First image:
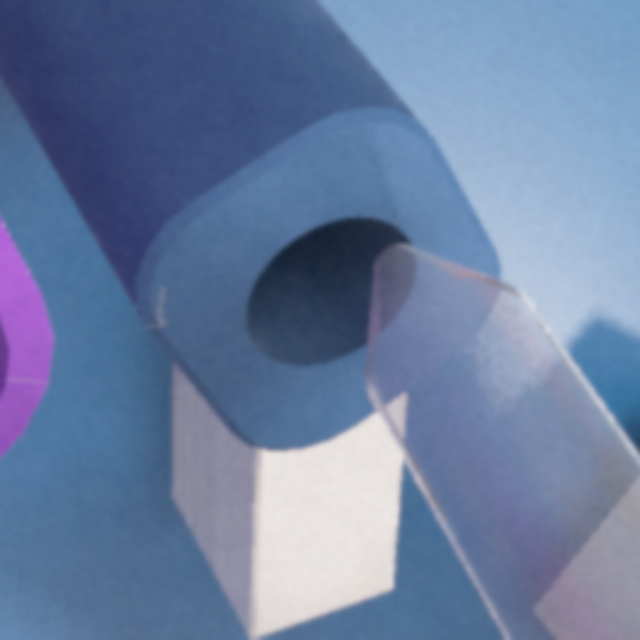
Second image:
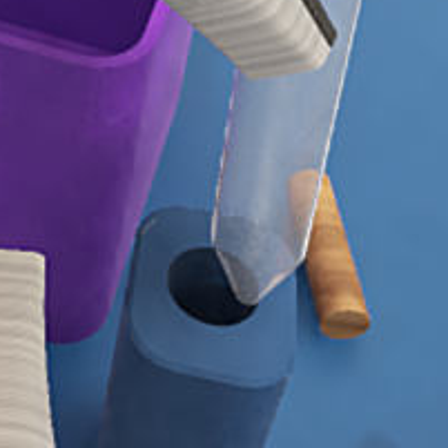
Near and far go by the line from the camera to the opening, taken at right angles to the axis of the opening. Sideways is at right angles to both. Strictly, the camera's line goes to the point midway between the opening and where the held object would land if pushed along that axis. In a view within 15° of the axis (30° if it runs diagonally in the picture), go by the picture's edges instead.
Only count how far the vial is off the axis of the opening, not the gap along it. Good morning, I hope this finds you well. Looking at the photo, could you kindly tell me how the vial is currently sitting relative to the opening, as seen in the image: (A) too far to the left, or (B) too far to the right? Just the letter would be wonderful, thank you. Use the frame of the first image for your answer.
B

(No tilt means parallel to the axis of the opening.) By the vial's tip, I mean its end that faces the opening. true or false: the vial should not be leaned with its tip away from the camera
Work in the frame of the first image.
true

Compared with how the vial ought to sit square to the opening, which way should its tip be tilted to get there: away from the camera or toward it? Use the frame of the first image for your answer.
Toward it

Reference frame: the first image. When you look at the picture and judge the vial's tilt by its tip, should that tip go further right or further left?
The tip should go further left.

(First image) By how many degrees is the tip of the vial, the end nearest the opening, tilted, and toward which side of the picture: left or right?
3° to the right
